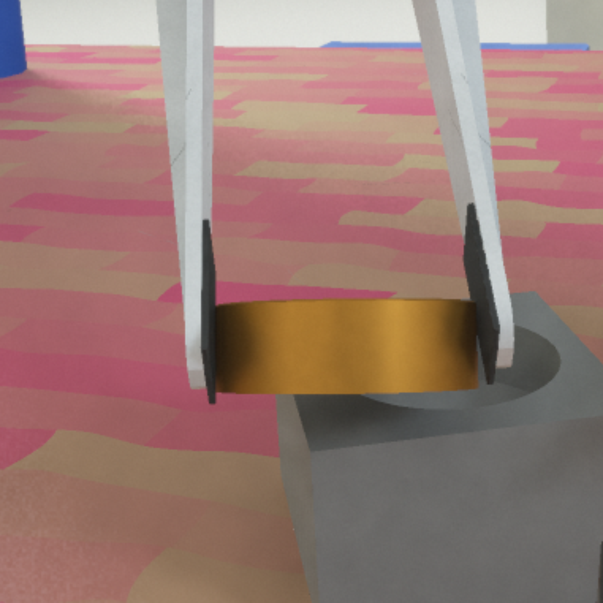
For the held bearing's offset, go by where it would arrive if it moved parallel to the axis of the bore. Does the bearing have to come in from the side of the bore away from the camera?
No
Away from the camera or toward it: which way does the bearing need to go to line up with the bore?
away
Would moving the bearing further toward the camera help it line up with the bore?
No
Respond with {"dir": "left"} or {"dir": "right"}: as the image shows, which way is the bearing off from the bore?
{"dir": "left"}
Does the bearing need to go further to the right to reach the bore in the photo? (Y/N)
Y
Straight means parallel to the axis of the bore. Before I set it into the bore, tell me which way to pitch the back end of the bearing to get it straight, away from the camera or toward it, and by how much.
Toward the camera by 23°
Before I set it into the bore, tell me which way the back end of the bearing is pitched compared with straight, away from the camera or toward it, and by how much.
Away from the camera by 23°
